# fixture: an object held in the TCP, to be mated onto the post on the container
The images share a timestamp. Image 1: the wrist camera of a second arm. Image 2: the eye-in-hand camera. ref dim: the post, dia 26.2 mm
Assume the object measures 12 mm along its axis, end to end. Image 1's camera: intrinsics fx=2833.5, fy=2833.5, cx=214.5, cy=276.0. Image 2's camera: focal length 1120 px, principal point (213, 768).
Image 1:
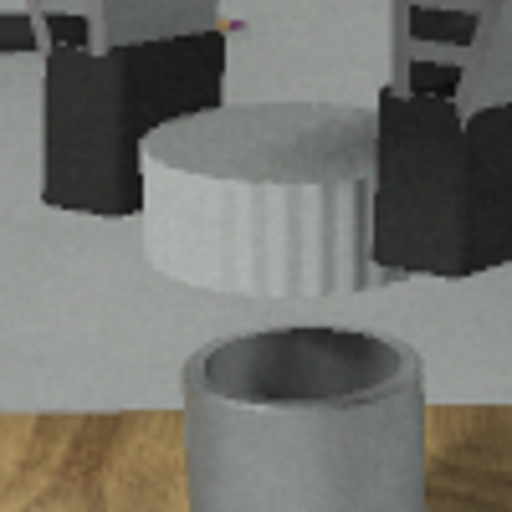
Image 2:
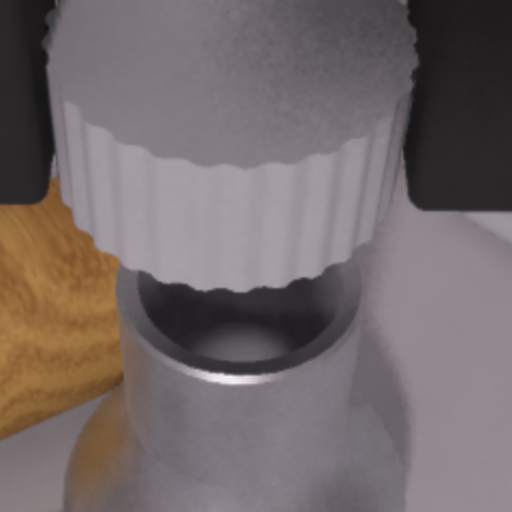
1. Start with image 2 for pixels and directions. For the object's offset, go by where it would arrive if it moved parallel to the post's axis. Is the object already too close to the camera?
No
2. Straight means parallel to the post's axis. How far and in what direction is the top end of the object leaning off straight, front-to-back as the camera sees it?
1.7° away from the camera
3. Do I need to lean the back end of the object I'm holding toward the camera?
Yes.
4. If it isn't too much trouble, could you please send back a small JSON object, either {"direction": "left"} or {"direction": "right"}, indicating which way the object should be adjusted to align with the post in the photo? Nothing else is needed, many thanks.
{"direction": "right"}
